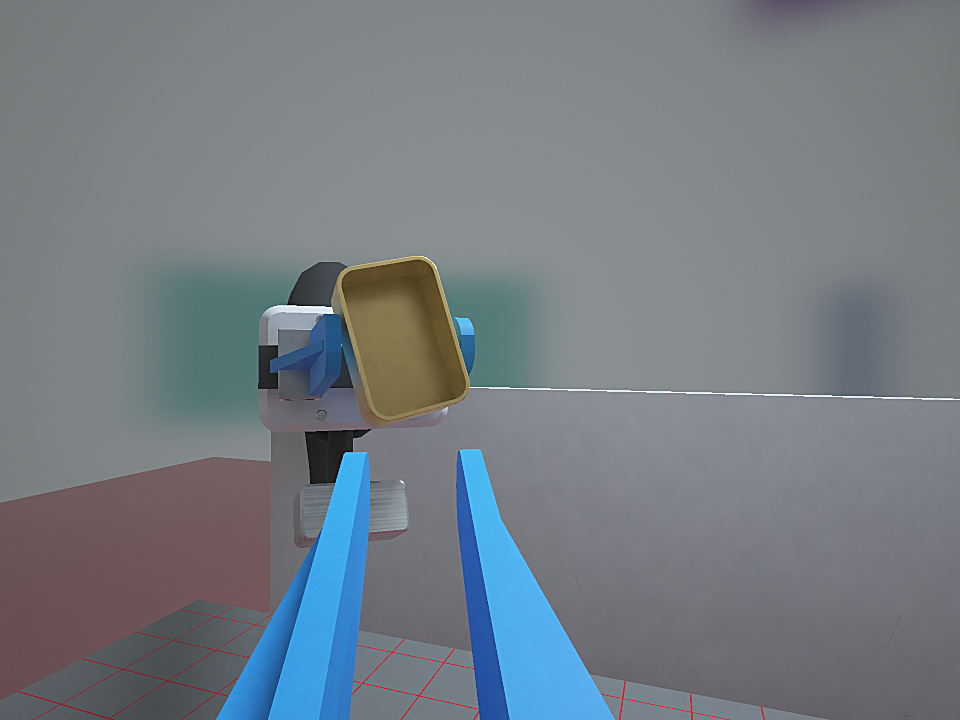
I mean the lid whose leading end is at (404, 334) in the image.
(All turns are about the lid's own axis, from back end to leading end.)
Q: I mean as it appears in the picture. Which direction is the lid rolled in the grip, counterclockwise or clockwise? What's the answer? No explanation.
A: counterclockwise
